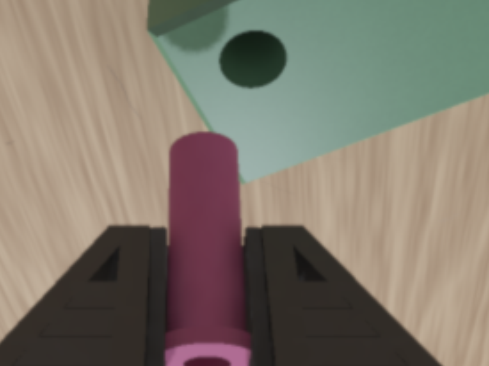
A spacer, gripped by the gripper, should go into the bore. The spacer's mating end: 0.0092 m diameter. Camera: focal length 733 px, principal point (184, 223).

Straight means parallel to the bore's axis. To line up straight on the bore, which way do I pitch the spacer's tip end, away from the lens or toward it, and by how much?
Away from the lens, 12.7°
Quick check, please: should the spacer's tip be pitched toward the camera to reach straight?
No
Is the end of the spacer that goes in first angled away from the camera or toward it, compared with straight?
toward
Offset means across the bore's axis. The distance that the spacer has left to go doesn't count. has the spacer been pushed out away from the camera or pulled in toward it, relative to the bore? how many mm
pushed out away from the camera, 5.4 mm
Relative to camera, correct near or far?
Near
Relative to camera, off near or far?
Far
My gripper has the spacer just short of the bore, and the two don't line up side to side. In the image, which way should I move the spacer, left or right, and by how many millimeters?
Right, 7.6 mm
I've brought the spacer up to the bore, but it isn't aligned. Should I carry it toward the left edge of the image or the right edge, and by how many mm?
The right edge, 7.6 mm
